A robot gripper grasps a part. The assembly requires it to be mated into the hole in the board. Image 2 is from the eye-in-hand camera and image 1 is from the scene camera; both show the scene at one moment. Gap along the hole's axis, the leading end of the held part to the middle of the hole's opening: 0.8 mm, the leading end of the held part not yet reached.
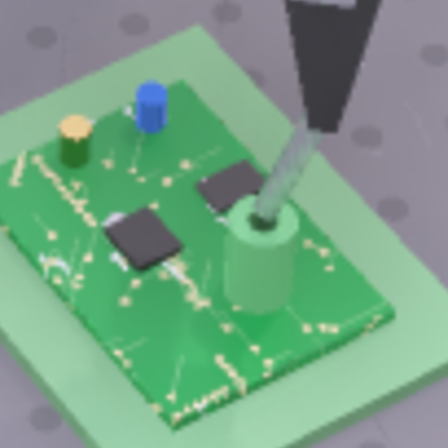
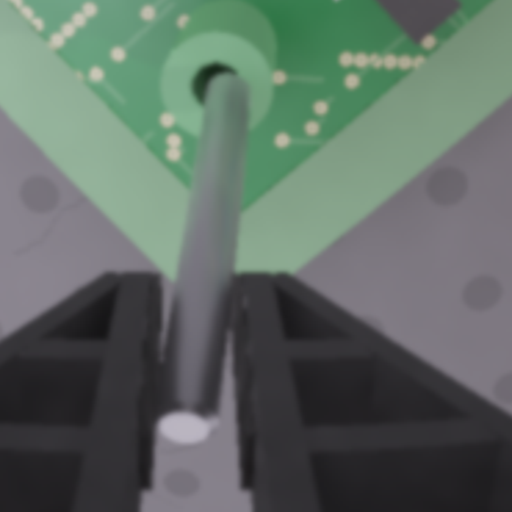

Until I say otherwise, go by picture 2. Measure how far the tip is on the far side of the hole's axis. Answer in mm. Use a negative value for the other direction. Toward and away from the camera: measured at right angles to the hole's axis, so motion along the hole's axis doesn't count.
-0.3
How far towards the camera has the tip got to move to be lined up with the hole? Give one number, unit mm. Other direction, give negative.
-0.3
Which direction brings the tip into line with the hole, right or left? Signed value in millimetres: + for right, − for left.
-1.3
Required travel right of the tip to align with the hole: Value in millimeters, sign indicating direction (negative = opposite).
-1.3
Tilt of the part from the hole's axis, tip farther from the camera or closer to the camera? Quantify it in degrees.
16° closer
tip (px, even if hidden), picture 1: [264, 210]
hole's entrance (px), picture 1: [263, 220]
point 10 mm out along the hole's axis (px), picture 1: [267, 178]
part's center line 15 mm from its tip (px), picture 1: [296, 154]
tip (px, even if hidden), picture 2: [229, 89]
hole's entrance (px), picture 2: [216, 87]
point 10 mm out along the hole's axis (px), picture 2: [207, 118]
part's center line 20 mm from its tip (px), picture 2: [212, 221]
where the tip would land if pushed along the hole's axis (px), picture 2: [230, 87]
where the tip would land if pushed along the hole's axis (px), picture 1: [264, 214]
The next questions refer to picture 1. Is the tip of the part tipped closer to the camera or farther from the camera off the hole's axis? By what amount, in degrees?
1° farther
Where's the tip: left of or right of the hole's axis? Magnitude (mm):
0.1 mm right
